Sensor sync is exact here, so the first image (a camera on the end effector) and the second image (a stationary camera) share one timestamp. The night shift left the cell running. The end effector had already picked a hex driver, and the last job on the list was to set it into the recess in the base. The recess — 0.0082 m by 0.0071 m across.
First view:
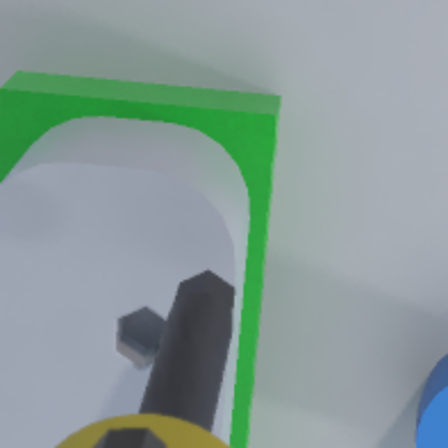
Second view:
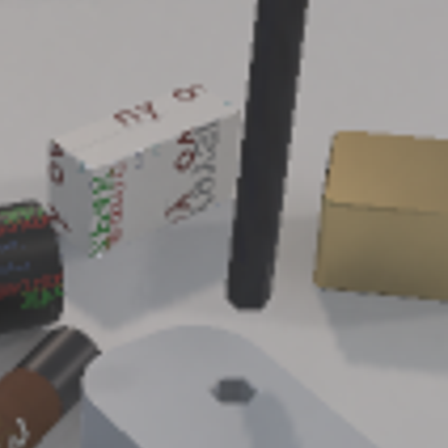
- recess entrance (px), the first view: (143, 338)
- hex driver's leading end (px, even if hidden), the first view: (206, 299)
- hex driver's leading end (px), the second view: (247, 300)
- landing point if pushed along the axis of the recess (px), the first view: (212, 279)
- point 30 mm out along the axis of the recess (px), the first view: (118, 406)
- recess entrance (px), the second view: (233, 390)
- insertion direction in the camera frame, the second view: [0.00, 0.70, 0.71]
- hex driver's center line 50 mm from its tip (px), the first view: (169, 442)

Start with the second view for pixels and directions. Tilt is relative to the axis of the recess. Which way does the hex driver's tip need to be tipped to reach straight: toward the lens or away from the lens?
Toward the lens, by 2°.

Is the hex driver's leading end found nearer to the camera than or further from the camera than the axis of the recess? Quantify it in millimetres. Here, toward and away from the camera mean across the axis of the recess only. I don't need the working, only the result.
further, 11.8 mm
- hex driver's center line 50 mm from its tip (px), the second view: (278, 39)
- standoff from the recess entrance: 10.4 mm

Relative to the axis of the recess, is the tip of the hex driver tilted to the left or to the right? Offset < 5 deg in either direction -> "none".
none

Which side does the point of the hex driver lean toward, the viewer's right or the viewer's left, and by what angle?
The viewer's left, 2°
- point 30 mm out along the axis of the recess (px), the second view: (245, 239)
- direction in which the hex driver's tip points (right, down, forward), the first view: [0.08, -0.47, 0.88]
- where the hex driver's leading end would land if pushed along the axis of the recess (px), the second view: (243, 351)
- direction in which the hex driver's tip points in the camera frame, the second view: [-0.02, 0.67, 0.74]

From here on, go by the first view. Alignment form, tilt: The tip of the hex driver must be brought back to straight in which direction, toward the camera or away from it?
The tip must be brought back 2° away from the camera.

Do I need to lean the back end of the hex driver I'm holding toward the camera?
Yes.
